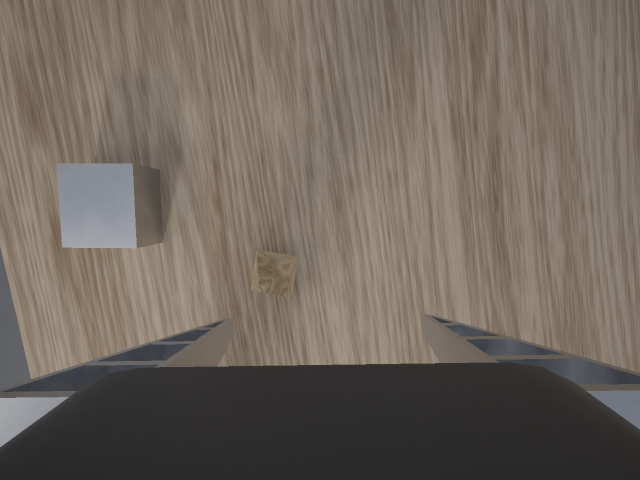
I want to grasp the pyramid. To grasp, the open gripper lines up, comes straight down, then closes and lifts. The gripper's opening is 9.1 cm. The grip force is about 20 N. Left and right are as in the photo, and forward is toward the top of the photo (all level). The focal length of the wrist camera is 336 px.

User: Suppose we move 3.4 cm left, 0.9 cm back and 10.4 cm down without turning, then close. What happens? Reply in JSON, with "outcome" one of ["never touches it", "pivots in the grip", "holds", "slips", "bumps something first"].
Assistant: {"outcome": "holds"}
